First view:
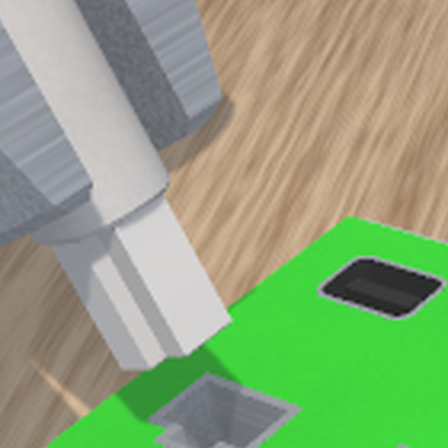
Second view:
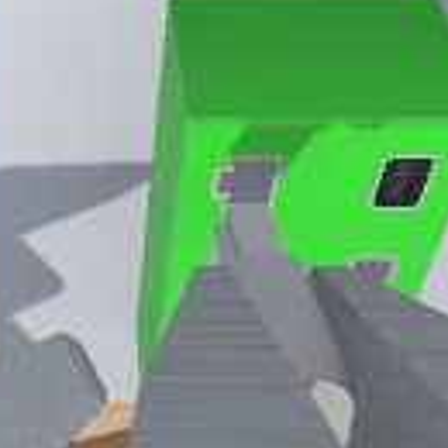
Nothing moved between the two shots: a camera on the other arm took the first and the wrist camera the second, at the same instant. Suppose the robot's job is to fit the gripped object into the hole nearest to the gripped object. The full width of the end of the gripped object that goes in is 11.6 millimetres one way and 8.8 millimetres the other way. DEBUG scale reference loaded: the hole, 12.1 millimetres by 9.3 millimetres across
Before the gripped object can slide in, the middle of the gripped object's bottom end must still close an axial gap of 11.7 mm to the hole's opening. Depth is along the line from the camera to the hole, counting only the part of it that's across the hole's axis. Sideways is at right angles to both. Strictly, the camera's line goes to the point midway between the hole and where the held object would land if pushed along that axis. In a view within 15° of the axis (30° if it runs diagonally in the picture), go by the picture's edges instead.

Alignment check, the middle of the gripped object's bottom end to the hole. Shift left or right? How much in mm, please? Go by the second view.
2.9 mm right

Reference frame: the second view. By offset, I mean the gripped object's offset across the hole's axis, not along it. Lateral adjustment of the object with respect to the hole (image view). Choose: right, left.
Right

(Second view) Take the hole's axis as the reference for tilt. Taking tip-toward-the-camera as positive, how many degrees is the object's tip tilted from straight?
-19 degrees

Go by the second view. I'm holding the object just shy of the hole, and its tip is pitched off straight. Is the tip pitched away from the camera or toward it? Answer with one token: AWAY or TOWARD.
AWAY
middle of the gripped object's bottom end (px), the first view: [176, 341]
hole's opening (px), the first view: [224, 414]
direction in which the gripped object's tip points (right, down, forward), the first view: [0.38, 0.85, 0.38]
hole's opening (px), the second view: [251, 183]
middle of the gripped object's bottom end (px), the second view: [244, 236]
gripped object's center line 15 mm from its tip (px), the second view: [262, 289]
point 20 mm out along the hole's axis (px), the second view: [270, 278]
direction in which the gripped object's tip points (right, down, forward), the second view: [0.00, -0.38, 0.92]
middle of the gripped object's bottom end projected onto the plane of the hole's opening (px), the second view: [234, 182]
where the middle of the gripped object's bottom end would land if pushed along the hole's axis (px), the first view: [204, 430]
